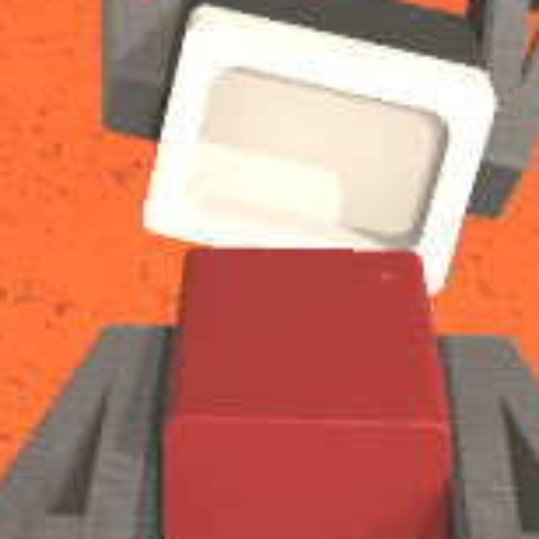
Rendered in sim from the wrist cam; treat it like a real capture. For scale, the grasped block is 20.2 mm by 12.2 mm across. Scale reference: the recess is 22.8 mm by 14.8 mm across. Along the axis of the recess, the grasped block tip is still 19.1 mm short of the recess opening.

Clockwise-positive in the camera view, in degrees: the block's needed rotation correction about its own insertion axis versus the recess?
13°
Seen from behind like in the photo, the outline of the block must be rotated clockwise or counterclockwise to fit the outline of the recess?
clockwise
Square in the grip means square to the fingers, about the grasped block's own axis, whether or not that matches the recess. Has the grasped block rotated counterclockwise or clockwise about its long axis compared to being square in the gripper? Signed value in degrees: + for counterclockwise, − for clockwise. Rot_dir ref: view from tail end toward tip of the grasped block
0
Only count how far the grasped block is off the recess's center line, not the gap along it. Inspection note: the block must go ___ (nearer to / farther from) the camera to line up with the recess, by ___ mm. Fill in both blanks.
Nearer to, 6.7 mm
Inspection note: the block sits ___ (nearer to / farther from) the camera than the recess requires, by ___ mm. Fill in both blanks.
Farther from, 6.7 mm
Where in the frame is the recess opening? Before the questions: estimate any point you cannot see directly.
(316, 162)
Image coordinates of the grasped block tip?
(301, 313)
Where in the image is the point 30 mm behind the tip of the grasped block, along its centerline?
(304, 487)
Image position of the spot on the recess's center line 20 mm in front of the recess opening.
(320, 243)
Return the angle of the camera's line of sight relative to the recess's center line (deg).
20°
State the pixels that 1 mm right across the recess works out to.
10.8
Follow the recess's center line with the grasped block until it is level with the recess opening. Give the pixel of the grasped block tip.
(300, 230)
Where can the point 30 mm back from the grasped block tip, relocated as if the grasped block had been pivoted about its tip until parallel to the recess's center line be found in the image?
(304, 487)
